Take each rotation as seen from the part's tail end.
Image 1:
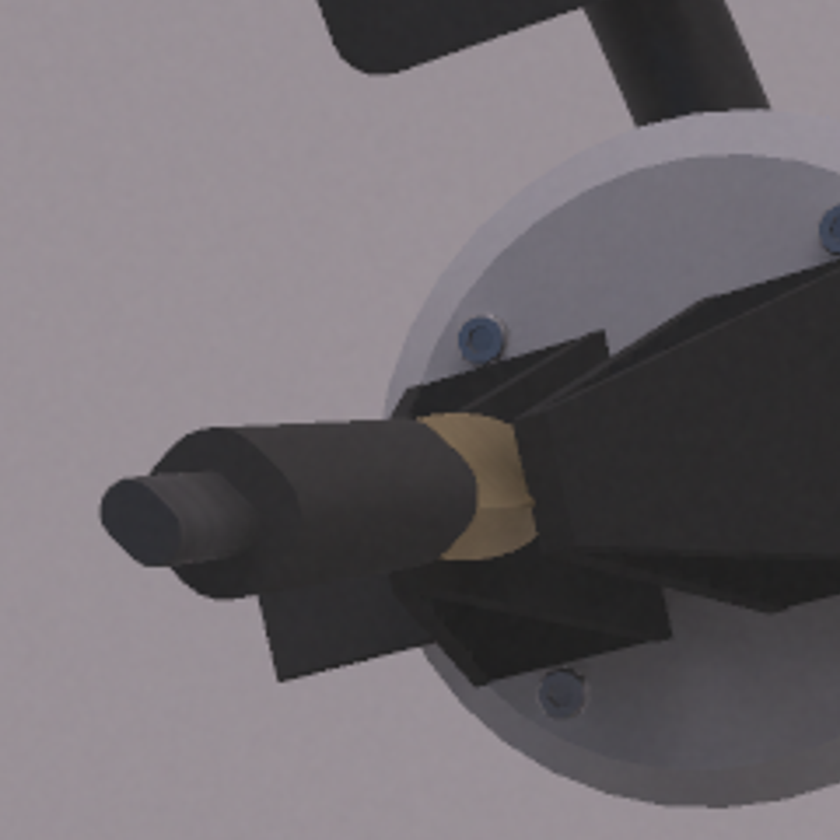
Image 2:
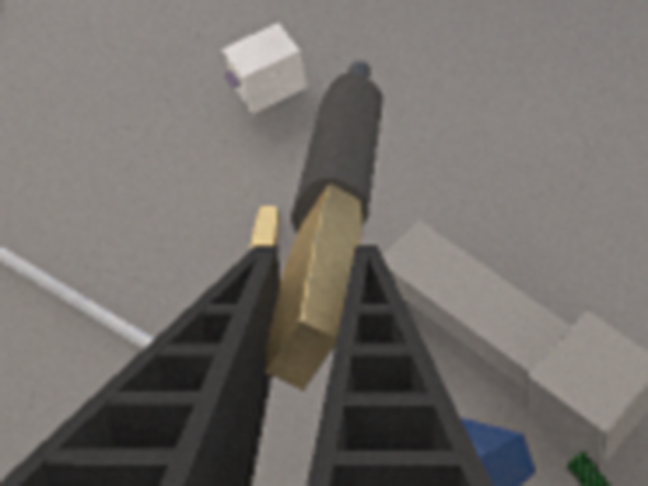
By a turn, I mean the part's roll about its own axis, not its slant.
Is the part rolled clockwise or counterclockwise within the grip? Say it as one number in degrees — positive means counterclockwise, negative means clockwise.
-31.9
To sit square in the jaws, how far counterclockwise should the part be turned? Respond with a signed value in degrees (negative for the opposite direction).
31.9
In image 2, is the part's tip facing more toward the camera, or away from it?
Away
